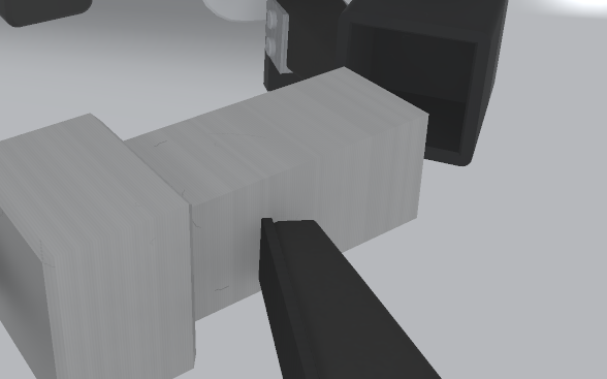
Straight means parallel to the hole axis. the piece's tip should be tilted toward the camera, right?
no
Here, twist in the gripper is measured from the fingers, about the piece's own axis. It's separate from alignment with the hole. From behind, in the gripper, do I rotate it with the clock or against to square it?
with
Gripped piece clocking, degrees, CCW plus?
+4.8°
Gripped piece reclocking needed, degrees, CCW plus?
-4.8°
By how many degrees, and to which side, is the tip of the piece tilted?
31.4° to the right
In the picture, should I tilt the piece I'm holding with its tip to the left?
Yes
